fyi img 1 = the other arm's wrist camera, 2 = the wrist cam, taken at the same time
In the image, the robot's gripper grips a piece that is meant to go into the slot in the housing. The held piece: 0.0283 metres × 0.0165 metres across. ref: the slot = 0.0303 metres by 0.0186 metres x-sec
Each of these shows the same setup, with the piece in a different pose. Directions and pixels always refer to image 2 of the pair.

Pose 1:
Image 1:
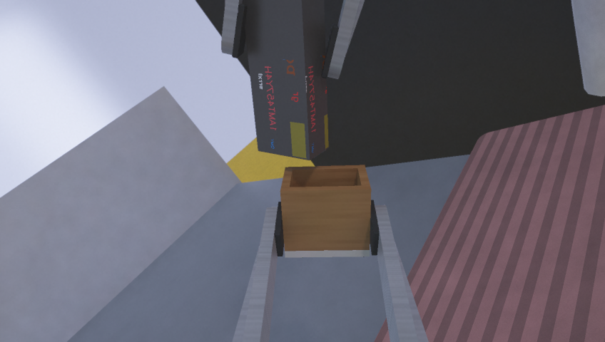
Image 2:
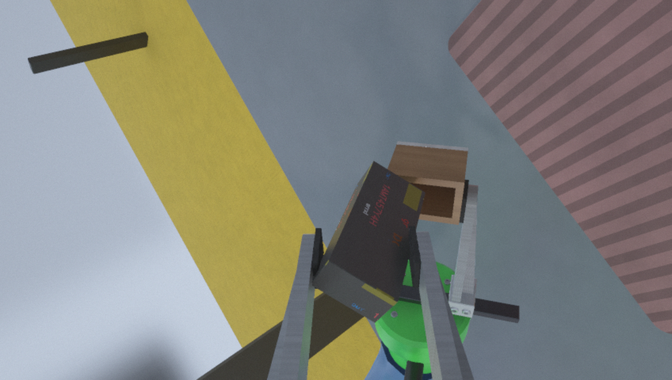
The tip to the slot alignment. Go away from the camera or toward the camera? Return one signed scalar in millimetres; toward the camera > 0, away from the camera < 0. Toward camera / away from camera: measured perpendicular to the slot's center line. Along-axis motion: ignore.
-8.5
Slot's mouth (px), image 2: x=422, y=199
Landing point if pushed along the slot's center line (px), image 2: x=394, y=177
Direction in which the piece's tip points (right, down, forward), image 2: [0.30, -0.57, 0.77]

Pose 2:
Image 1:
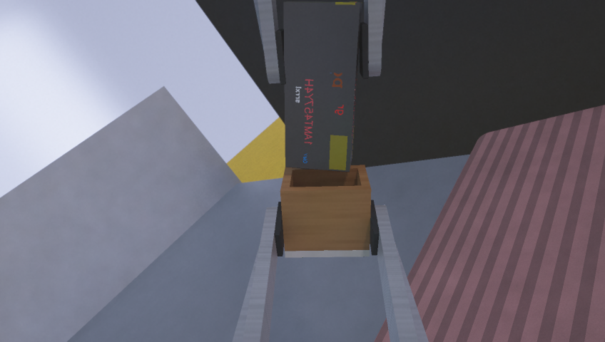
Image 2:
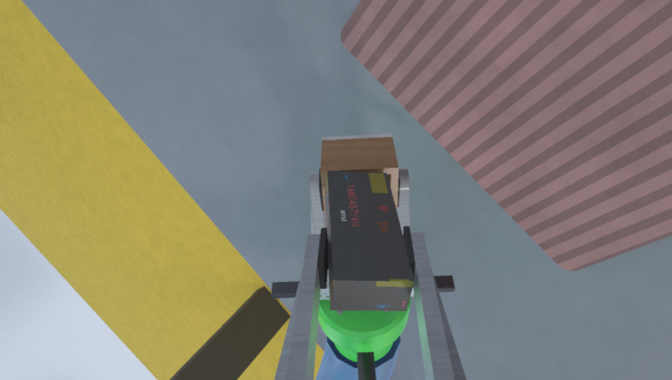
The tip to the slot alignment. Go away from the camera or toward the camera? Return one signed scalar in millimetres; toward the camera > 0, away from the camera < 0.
-6.6
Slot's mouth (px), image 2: x=360, y=191
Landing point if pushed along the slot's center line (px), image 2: x=355, y=180
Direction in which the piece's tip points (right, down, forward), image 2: [-0.05, -0.59, 0.80]

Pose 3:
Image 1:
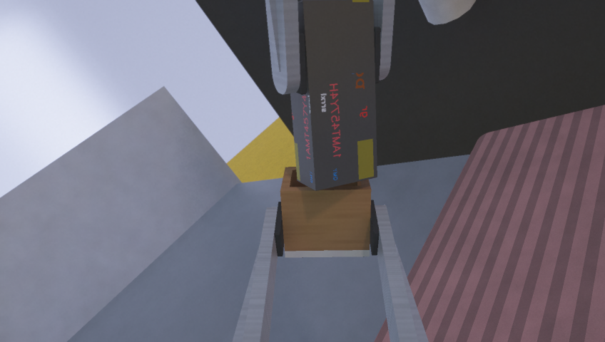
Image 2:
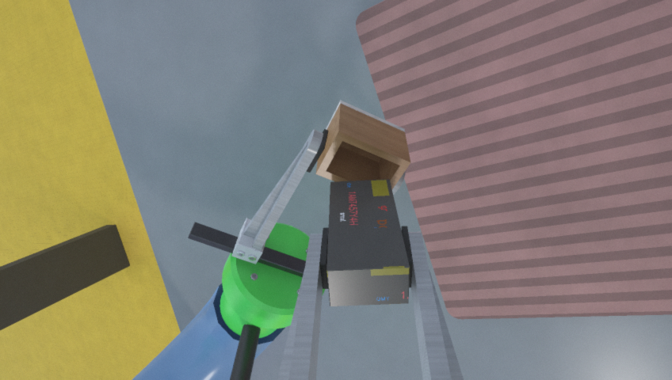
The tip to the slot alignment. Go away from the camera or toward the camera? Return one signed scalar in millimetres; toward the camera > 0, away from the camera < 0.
12.8
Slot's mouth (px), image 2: x=362, y=168
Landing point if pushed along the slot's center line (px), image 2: x=360, y=190
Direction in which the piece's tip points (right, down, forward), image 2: [0.01, -0.47, 0.88]
